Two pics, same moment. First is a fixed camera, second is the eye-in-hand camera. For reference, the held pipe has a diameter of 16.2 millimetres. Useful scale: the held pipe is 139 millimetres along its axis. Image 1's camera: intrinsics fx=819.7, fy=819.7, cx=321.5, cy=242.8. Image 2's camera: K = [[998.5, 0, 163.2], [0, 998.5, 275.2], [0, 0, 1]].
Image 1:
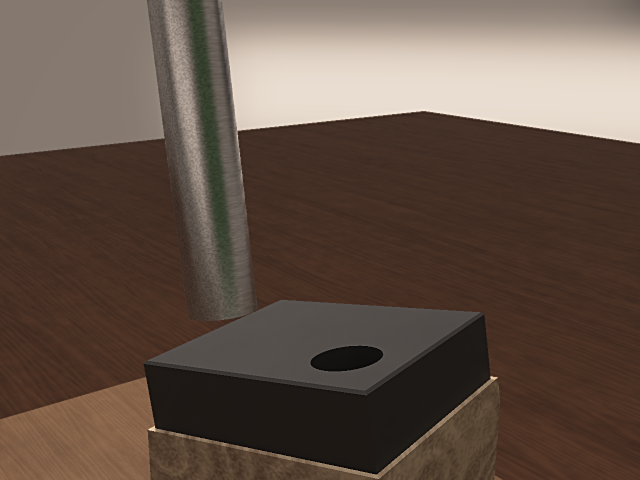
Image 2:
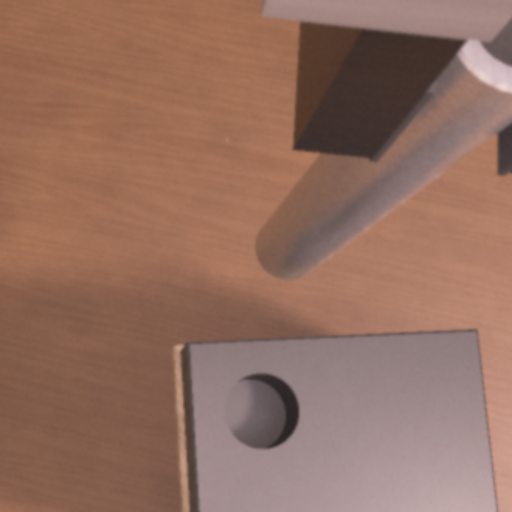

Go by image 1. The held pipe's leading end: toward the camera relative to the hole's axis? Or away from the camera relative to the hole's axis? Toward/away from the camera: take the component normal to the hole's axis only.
Toward
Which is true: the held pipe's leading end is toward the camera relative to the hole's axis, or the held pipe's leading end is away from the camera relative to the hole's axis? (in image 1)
Toward
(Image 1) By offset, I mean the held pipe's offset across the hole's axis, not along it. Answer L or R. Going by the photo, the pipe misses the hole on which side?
L
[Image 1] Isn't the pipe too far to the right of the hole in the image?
No
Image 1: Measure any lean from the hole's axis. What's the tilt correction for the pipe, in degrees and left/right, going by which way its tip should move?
2° right
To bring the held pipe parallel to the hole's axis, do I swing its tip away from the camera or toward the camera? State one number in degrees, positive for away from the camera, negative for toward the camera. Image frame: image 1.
1
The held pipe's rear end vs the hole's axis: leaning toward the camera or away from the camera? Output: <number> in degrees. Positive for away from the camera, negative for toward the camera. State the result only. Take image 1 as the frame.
1
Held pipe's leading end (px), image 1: [222, 311]
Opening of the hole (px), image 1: [346, 358]
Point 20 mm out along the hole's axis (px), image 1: [337, 286]
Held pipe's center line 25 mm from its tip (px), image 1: [209, 204]
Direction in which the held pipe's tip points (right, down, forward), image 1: [0.10, 0.98, 0.16]
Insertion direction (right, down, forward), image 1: [0.13, 0.97, 0.19]
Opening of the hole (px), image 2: [262, 410]
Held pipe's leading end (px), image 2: [287, 247]
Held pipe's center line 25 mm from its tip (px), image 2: [308, 227]
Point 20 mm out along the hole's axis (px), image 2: [275, 406]
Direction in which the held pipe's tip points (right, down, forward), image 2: [-0.06, 0.15, 0.99]
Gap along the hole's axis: 25 mm
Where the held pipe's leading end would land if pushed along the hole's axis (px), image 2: [270, 267]
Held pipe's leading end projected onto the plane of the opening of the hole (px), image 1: [238, 410]
